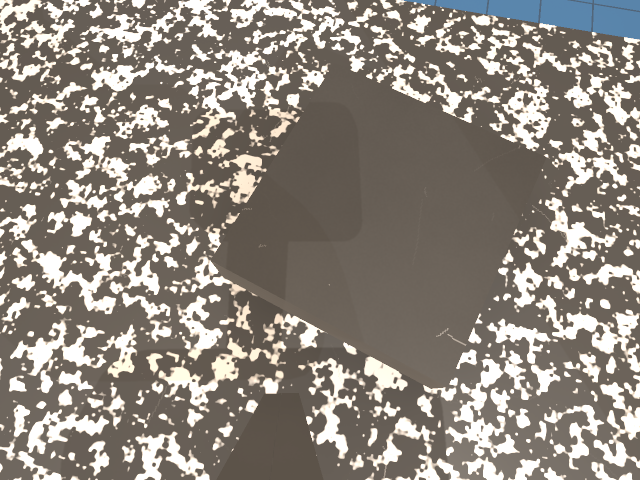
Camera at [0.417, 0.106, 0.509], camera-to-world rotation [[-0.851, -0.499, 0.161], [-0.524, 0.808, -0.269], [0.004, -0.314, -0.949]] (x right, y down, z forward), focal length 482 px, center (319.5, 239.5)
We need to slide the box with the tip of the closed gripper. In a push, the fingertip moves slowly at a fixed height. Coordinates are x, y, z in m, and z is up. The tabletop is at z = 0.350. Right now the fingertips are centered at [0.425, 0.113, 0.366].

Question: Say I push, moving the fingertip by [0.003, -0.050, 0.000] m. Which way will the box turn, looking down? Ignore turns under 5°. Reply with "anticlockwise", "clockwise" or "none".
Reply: none

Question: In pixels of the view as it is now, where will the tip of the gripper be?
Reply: [362, 253]
